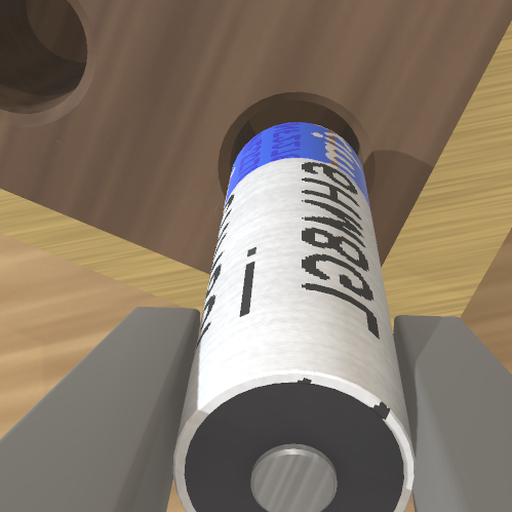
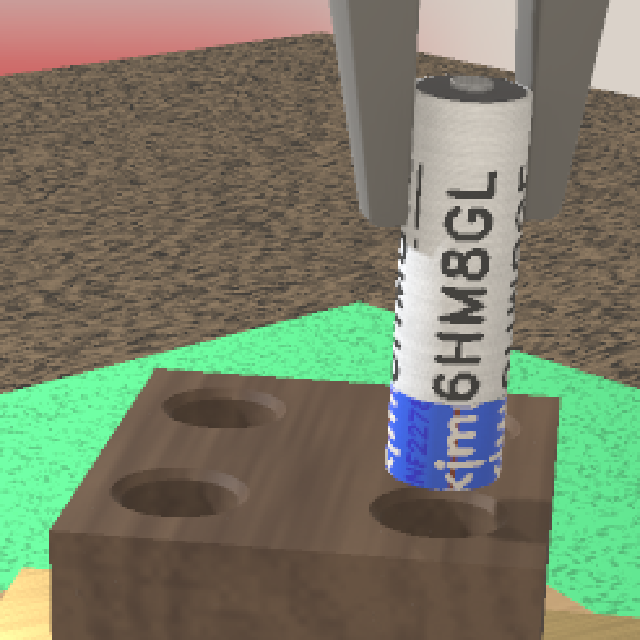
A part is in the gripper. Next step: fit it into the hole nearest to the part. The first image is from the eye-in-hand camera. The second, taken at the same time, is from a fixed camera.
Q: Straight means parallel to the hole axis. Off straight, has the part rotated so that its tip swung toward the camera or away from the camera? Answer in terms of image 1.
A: Toward the camera
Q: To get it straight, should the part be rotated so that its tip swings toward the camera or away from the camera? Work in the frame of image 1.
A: Away from the camera
